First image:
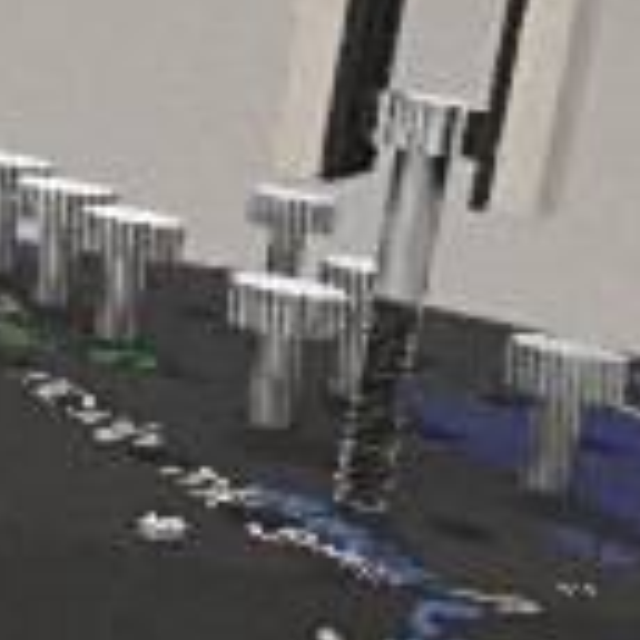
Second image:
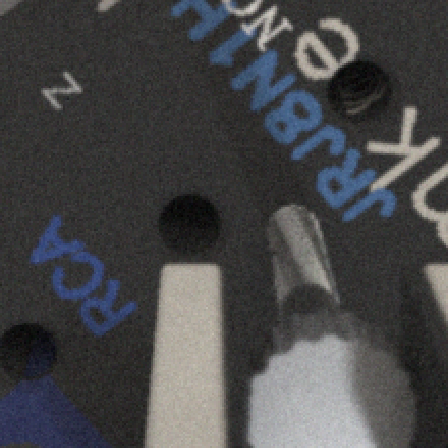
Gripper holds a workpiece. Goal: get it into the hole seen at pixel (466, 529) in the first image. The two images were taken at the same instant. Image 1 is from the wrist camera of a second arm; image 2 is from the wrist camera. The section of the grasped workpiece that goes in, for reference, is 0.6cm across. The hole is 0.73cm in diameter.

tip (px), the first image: (359, 504)
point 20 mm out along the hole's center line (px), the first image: (502, 345)
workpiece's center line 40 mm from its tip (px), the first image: (427, 129)
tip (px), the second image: (292, 229)
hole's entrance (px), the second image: (189, 227)
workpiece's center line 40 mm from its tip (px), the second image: (327, 399)
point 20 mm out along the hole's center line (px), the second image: (186, 297)
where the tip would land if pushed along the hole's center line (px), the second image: (292, 228)
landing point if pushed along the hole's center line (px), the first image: (359, 506)
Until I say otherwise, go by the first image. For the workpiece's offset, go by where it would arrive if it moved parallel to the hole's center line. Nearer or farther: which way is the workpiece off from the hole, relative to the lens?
Farther
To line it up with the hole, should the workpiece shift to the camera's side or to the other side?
the camera's side
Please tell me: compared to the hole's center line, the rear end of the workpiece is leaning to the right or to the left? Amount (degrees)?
left, 0.2°
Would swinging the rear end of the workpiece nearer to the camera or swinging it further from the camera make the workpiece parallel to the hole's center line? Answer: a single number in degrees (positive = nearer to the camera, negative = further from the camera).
0.6
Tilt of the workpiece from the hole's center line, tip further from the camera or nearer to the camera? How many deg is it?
nearer, 0.6°
